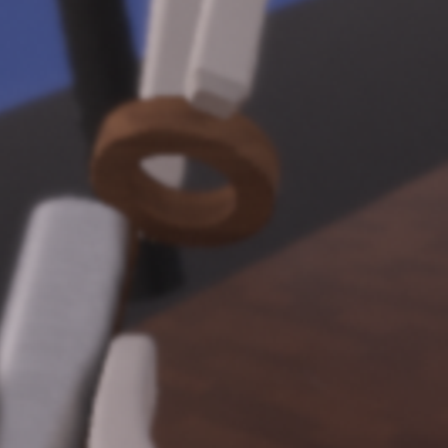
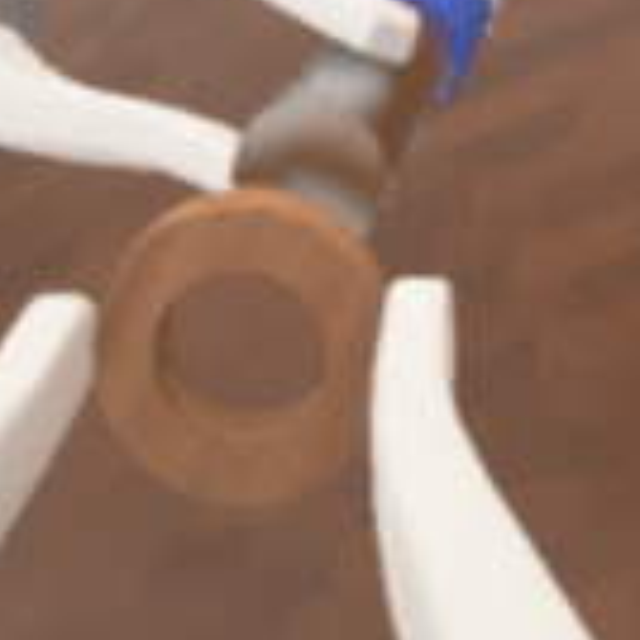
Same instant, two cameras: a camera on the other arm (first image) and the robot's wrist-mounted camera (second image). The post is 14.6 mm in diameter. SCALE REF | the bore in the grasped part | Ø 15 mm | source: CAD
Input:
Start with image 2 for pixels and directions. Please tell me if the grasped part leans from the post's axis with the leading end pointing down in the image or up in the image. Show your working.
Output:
Leading end at (252, 329)
10 mm back along its center line: (230, 377)
If it were straight, that would be at (224, 372)
The difference has a component of 4.4 px down in the image
At about 12.22 px/mm, that's 4.4 / 12.22 = 0.4 mm
Its tail end leans asin(0.4 / 10) = 2° that way, so its leading end points up in the image
=> Up

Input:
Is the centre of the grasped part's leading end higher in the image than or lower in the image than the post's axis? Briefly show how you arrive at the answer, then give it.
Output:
Leading end at (252, 329), post at (307, 178)
Gap along the axis ≈ 8.0 mm
Pushed straight on, it lands at (272, 298)
Its miss has a component of 121.4 px down in the image
Scale that way ≈ 10.89 px/mm
Offset = 121.4 / 10.89 = 11.1 mm
=> Lower

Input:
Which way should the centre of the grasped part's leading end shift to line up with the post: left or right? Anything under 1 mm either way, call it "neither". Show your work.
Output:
Leading end at (252, 329), post at (307, 178)
Gap along the axis ≈ 8.0 mm
Pushed straight on, it lands at (272, 298)
Its miss has a component of 34.6 px left
Scale that way ≈ 10.71 px/mm
Offset = 34.6 / 10.71 = 3.2 mm
=> Right
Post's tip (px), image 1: (84, 231)
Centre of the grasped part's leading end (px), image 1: (181, 192)
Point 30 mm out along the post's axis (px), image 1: (127, 55)
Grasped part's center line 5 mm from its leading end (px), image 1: (187, 162)
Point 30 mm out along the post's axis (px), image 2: (228, 286)
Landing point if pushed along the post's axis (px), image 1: (171, 244)

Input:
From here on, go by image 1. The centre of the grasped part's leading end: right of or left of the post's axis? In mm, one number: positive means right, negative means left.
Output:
11.5

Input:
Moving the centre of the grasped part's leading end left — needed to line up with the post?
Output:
Yes
